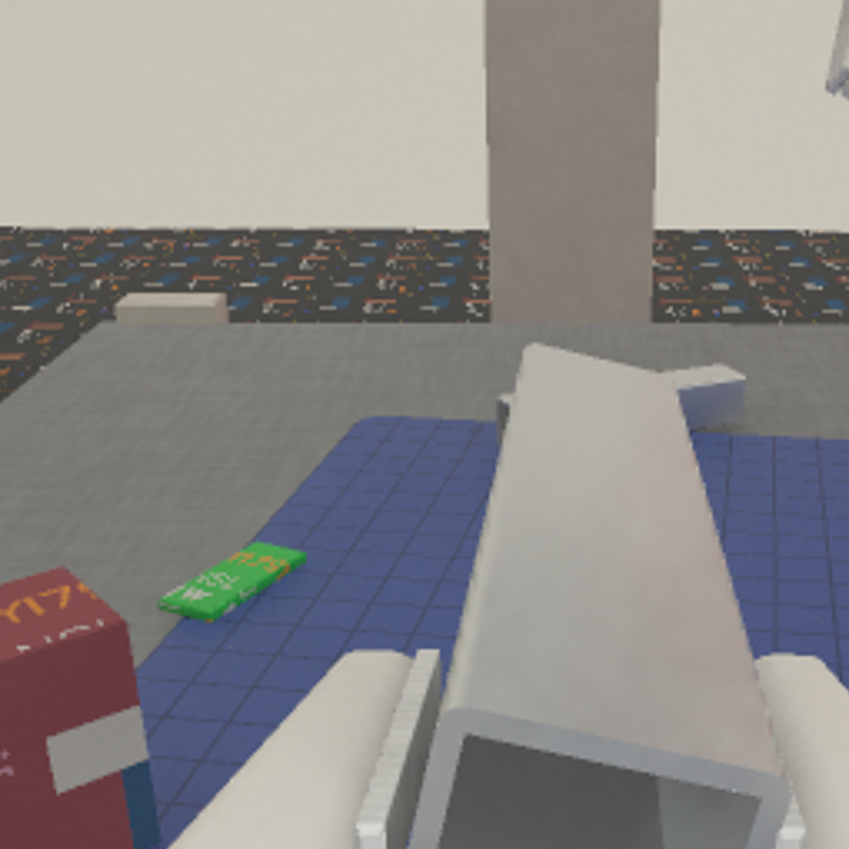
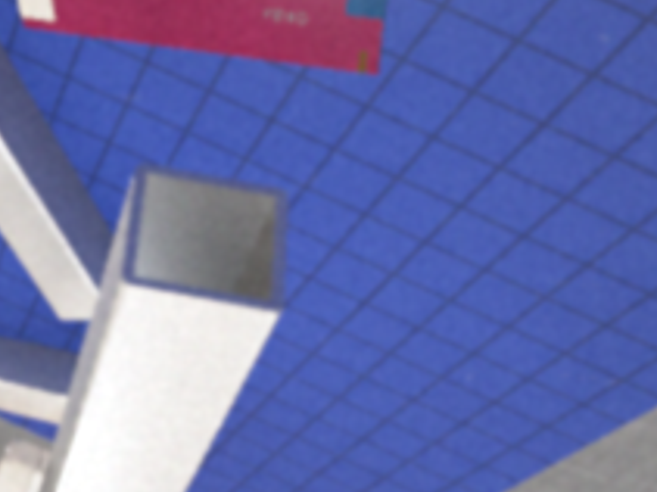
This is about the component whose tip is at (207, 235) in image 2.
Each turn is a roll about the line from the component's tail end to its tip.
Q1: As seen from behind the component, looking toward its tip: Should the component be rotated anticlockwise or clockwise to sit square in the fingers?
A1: anticlockwise
